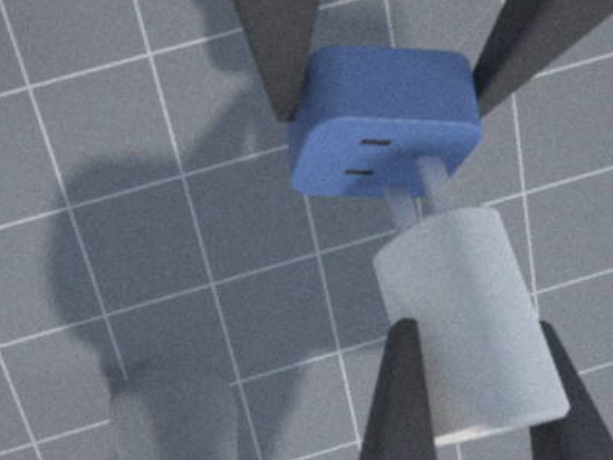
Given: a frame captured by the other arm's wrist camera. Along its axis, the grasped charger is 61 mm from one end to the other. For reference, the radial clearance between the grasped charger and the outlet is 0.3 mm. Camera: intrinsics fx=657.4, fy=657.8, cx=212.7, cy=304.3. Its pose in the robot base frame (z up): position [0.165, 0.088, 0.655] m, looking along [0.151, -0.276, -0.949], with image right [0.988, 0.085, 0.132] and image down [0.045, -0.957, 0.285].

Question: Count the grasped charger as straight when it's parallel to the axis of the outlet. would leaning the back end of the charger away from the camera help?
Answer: no

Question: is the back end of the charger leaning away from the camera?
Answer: yes

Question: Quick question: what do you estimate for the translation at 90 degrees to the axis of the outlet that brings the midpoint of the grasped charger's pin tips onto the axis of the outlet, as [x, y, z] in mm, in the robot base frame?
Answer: [-10.7, 0.4, 0.6]

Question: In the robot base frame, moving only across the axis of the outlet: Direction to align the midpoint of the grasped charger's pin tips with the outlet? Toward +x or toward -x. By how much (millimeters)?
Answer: -x, 11 mm

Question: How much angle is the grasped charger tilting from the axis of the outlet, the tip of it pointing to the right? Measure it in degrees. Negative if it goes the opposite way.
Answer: -10

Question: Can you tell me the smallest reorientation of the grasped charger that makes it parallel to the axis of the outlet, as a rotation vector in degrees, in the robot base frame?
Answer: [0, -6, -9]

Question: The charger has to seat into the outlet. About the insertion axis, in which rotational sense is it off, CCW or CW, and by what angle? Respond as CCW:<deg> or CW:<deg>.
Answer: CW:15

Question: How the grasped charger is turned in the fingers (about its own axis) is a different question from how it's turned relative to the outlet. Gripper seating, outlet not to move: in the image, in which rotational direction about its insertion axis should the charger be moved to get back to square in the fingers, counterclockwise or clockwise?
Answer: Counterclockwise

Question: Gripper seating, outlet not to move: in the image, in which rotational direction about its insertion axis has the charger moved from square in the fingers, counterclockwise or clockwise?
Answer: Clockwise

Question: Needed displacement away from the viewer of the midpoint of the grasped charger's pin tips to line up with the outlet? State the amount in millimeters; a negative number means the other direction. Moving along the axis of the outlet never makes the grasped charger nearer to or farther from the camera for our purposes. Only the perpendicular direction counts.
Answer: -5
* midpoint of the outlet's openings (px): (367, 158)
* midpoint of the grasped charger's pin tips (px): (410, 172)
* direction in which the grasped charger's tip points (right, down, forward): [-0.19, -0.93, 0.31]
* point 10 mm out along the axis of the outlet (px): (371, 196)
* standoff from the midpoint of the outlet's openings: 2 mm
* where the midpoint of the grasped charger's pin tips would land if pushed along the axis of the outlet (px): (409, 163)
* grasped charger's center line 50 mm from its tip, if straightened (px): (436, 382)
